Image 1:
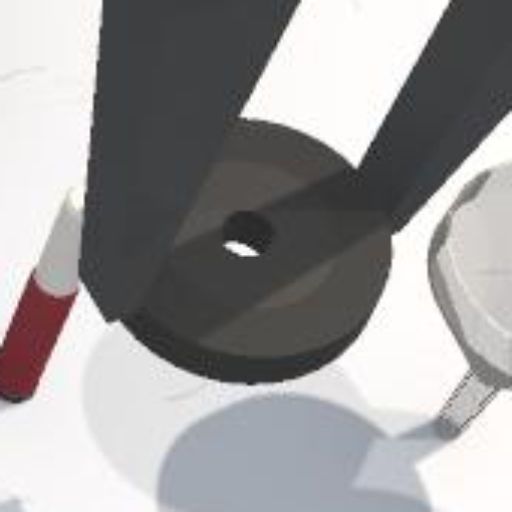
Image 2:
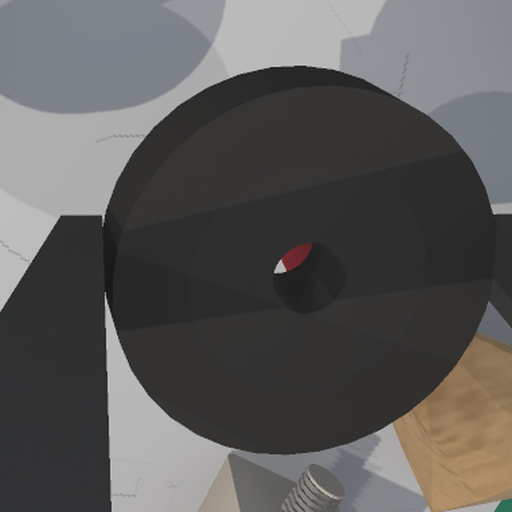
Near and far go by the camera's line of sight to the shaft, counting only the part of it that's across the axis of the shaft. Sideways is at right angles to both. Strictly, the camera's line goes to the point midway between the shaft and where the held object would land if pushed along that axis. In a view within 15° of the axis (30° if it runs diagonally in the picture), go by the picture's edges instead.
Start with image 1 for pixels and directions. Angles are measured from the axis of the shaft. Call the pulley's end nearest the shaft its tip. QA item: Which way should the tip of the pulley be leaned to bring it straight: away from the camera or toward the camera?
The tip should be leaned 6° toward the camera.

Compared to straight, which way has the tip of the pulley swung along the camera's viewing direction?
Away from the camera

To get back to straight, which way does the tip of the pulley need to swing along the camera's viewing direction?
Toward the camera

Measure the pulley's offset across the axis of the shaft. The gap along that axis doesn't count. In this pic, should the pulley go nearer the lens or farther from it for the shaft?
Farther

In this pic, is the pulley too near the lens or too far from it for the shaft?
Too near

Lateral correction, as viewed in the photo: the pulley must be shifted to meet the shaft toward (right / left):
Left

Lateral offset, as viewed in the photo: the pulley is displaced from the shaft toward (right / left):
Right

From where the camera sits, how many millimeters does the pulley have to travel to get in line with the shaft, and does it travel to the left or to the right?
30.2 mm, to the left

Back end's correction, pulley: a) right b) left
a
